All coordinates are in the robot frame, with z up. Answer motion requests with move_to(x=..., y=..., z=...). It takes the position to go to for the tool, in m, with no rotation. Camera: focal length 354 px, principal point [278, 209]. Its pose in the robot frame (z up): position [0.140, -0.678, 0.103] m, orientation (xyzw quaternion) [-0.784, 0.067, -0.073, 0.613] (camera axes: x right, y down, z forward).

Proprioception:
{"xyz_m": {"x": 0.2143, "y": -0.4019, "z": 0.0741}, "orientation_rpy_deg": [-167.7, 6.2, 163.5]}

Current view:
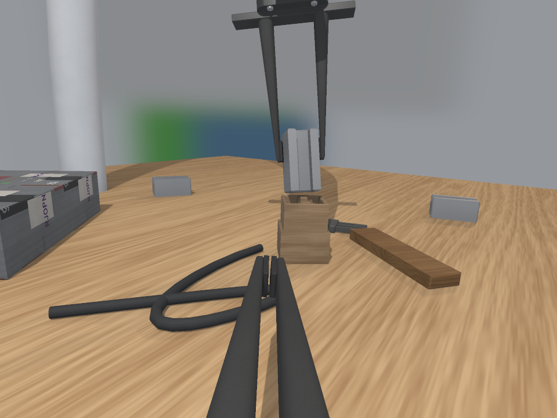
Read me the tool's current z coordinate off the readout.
0.0741 m
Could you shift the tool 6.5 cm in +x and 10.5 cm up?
move_to(x=0.2793, y=-0.4019, z=0.1791)
